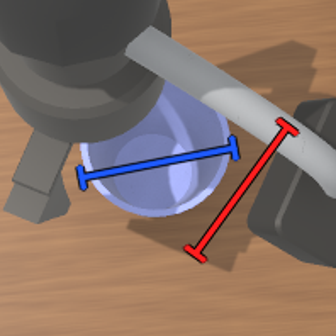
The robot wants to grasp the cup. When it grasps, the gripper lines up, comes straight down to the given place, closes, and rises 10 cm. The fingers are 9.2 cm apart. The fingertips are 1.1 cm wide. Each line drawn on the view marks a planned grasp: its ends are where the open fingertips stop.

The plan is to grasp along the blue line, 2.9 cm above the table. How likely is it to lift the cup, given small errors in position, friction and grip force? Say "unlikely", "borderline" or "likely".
likely
